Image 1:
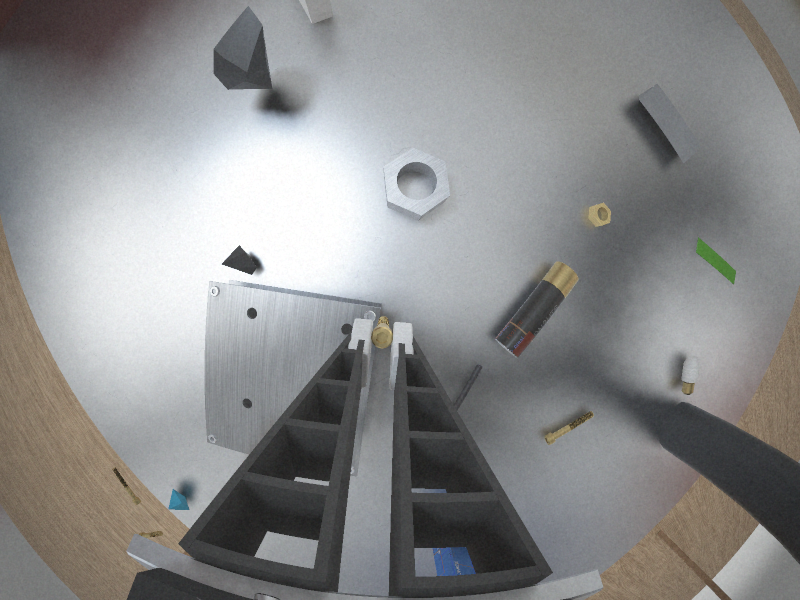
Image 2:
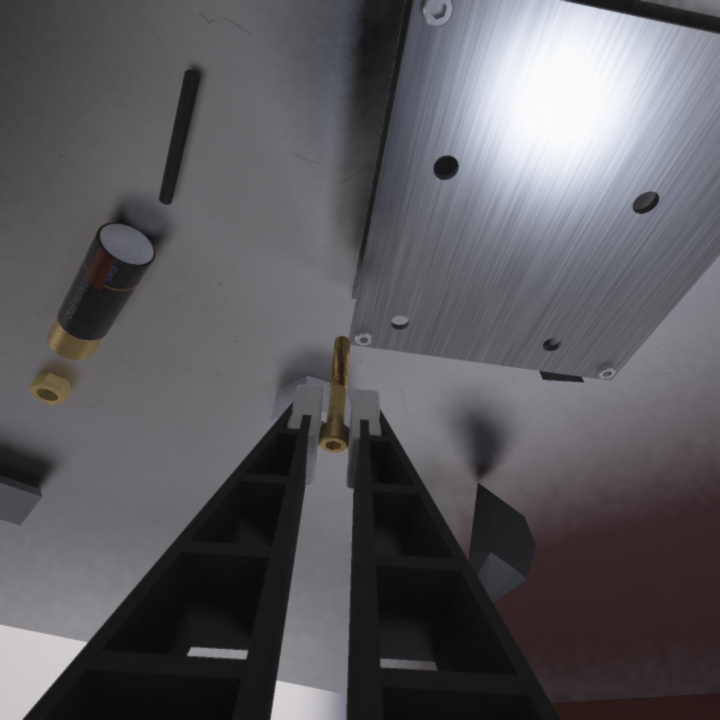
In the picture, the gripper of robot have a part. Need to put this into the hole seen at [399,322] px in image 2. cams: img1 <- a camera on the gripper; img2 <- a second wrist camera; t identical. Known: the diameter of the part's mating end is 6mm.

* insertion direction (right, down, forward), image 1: [-0.04, -0.08, 1.00]
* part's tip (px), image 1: [383, 321]
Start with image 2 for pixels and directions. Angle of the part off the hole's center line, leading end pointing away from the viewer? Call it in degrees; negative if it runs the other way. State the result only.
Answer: 0.2
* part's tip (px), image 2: [342, 341]
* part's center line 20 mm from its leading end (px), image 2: [338, 382]
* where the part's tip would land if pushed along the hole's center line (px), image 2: [343, 331]
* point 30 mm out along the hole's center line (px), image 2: [401, 385]
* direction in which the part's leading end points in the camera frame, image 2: [0.03, -0.73, 0.68]
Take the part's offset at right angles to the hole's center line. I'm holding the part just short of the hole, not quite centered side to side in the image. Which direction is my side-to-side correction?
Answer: Rightward.
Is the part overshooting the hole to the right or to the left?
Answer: left
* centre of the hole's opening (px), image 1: [347, 329]
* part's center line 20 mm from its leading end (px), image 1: [382, 327]
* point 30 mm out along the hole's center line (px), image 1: [339, 340]
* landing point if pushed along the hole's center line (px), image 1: [383, 320]
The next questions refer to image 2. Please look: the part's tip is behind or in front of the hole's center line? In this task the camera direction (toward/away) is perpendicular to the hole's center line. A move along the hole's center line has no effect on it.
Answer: behind
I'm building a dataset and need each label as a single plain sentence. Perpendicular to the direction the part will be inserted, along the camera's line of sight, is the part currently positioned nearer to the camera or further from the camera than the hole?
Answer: It is positioned further from the camera.
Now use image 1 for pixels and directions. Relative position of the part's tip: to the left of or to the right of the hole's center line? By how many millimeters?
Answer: 21.0 mm right
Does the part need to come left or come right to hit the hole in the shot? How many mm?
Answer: Left, 21.0 mm
